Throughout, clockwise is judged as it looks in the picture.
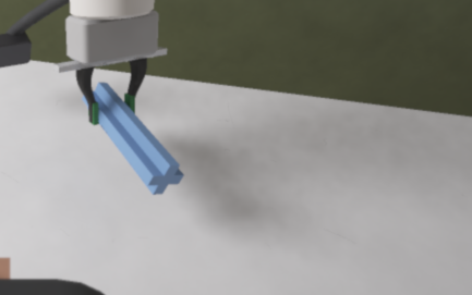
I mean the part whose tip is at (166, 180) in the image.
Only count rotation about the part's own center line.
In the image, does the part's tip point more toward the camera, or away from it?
Toward

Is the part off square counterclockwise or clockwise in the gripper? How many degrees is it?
Clockwise, 15°

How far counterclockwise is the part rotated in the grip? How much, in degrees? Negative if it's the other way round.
-15
